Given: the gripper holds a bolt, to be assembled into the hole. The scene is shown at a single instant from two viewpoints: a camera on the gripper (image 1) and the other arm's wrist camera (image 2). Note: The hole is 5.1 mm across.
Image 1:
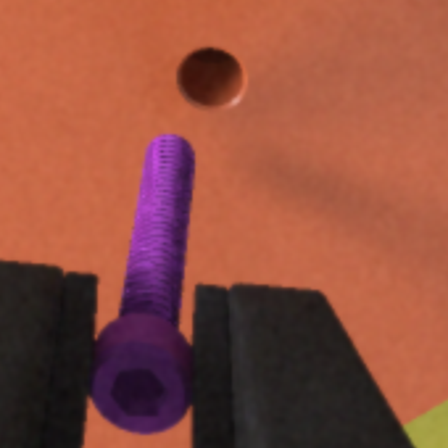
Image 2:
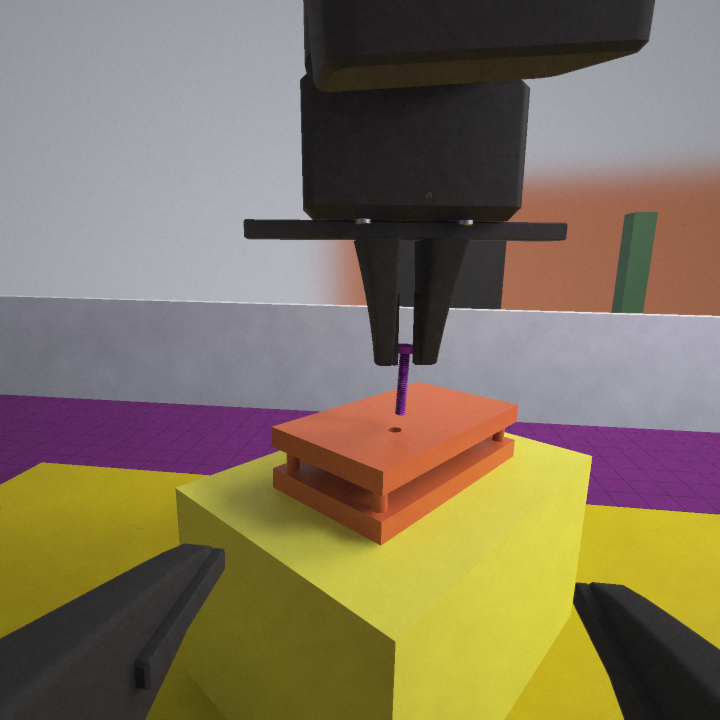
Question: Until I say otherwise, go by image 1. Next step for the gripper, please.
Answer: Swing the bolt's tail end 2° right, pivoting on its tip. Move the bolt 3 mm right and 4 mm toward the camera. Then guide it straight in.
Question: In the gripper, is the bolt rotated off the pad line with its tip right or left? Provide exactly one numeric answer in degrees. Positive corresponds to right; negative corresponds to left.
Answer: +3
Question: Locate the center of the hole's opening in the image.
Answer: [211, 79]
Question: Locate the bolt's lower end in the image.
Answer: [170, 155]
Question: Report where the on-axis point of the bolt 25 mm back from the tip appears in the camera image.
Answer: [141, 374]
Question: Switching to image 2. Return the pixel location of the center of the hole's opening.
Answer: [394, 429]
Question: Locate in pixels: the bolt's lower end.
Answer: [400, 413]
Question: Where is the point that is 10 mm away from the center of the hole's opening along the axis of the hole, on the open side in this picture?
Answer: [395, 403]
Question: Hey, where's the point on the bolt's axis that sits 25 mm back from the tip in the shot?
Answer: [405, 348]
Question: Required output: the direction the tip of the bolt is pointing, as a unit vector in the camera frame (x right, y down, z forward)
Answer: [-0.06, 0.98, 0.21]
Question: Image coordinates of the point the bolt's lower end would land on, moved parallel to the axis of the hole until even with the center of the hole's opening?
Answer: [399, 425]
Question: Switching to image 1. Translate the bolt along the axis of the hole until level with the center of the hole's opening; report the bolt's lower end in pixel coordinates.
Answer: [172, 126]
